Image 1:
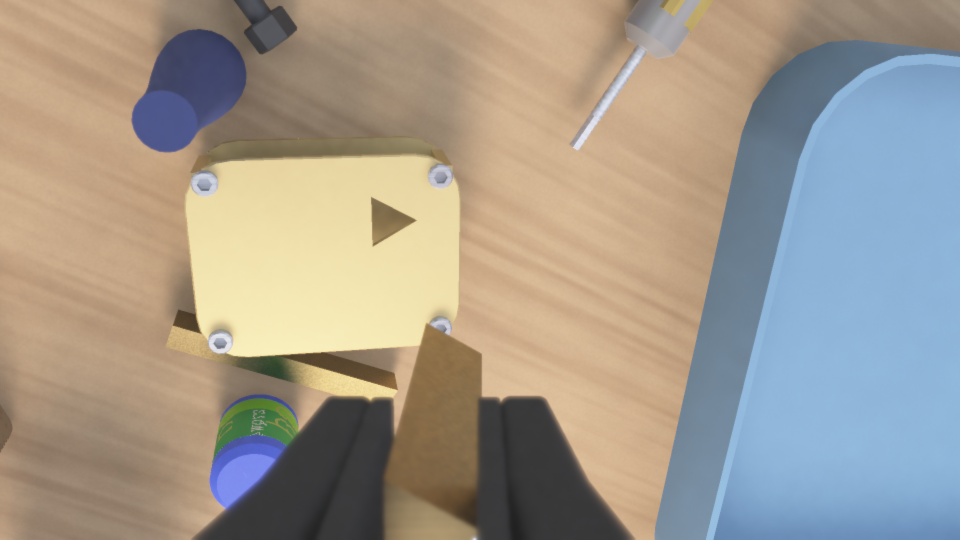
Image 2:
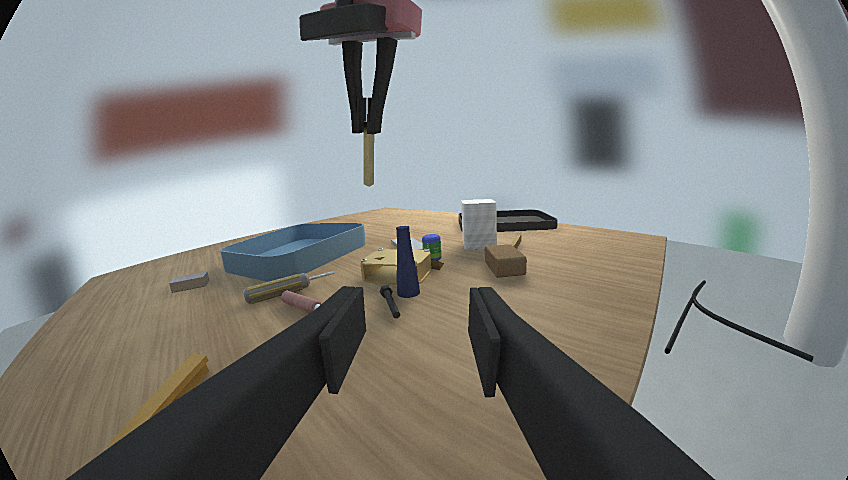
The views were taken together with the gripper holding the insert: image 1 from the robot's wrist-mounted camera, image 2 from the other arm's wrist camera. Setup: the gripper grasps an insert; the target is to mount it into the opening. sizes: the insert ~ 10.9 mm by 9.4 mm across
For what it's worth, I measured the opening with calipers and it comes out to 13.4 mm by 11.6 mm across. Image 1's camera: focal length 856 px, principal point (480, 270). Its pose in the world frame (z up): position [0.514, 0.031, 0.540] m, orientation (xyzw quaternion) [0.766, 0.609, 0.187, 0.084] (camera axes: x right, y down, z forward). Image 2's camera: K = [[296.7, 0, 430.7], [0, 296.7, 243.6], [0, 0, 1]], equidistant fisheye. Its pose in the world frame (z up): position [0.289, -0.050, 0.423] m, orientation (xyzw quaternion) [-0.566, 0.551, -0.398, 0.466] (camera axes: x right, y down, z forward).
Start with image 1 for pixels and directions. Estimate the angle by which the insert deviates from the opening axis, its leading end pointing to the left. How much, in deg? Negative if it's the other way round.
-7.3

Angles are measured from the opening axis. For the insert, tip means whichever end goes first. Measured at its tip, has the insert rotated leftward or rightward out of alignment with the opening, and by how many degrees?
Rightward, 7.3°

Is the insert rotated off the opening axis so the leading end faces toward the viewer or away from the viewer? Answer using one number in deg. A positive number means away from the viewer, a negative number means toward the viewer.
13.8

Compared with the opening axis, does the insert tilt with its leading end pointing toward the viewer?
No
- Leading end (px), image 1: (444, 353)
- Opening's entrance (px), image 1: (387, 221)
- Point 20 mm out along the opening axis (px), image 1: (394, 247)
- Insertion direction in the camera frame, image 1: [-0.18, -0.36, 0.92]
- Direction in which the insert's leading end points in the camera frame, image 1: [0.00, -0.17, 0.99]
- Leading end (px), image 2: (369, 185)
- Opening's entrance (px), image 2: (379, 258)
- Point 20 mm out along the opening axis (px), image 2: (377, 240)
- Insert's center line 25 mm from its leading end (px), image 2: (368, 161)
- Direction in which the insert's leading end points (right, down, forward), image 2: [-0.06, 0.88, 0.47]
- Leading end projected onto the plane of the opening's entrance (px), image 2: (376, 258)
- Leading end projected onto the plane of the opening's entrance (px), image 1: (399, 216)

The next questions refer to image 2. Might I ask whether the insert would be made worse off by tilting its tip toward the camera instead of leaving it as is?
No

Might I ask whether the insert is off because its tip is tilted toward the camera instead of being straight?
No
